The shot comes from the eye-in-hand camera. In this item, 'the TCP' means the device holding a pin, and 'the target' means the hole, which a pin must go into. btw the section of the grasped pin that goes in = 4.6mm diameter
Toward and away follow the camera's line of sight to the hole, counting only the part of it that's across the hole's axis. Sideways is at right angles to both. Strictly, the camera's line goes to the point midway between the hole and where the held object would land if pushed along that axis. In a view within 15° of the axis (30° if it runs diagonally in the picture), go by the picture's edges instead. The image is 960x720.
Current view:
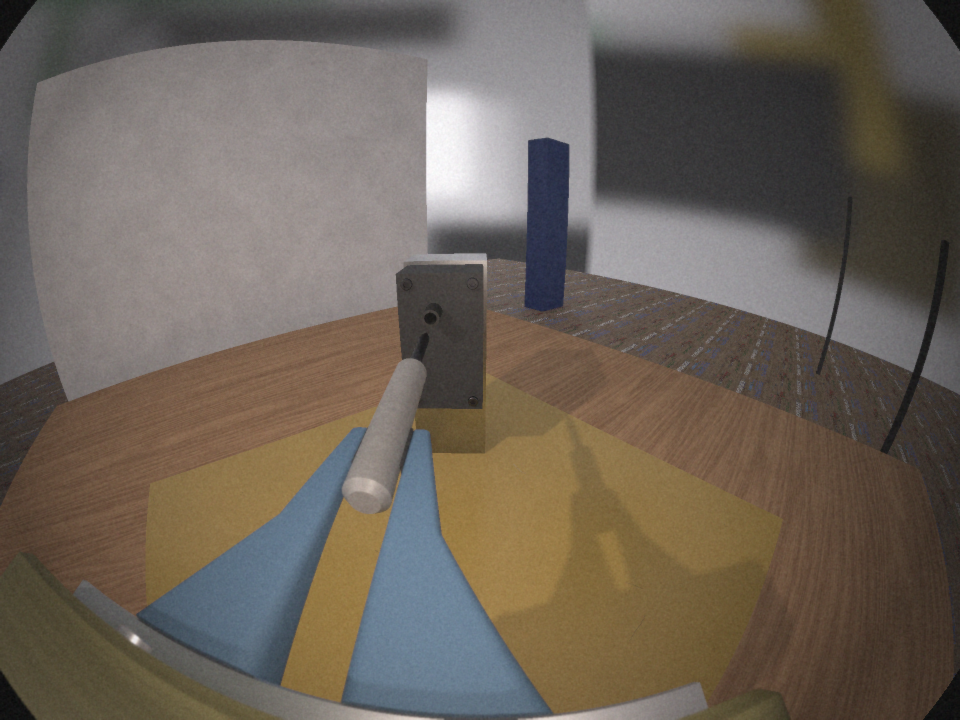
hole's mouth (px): [430, 318]
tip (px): [426, 333]
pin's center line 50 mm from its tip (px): [405, 386]
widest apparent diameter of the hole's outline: 13 px
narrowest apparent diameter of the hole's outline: 12 px
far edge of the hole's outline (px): [428, 324]
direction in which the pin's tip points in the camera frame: [0.00, -0.41, 0.91]
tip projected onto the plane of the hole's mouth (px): [430, 324]
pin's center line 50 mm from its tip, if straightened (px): [405, 384]

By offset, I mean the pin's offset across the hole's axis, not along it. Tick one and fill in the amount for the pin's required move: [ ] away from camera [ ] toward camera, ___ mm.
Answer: Toward camera, 2.7 mm

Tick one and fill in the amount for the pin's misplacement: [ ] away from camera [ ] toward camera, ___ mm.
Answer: Away from camera, 2.7 mm

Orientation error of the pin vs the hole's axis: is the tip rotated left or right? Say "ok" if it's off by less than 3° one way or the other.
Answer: ok

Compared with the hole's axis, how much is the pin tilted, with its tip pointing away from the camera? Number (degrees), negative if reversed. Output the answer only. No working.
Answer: -0.8

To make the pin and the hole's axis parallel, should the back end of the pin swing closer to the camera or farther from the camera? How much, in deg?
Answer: closer, 0.8°
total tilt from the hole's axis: 0.9°
